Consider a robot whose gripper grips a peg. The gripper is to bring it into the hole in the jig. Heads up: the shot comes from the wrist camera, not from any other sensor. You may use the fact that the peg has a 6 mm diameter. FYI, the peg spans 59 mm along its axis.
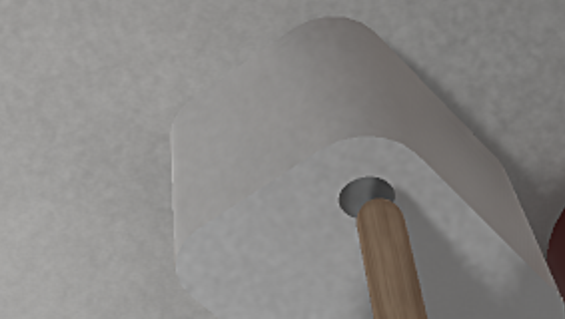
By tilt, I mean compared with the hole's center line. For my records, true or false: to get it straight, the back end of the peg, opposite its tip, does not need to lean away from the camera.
True

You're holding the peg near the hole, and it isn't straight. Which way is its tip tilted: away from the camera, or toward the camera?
toward

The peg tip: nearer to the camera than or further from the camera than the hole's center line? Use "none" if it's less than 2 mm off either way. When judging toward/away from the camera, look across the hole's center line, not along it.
none

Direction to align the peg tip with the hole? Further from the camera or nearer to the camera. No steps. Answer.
further

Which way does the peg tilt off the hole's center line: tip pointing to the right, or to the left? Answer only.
right

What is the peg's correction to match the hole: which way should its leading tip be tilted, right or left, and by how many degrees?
Left, 3 degrees

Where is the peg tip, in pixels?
(376, 203)

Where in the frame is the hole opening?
(366, 198)

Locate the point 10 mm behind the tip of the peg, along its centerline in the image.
(391, 275)

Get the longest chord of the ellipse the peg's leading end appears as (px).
22

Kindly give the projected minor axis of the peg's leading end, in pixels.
13

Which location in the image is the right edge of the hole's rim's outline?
(394, 192)

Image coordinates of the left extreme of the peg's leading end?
(365, 205)

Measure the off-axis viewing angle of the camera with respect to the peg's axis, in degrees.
55

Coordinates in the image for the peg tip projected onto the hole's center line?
(370, 212)

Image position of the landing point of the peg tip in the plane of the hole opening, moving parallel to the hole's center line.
(372, 188)
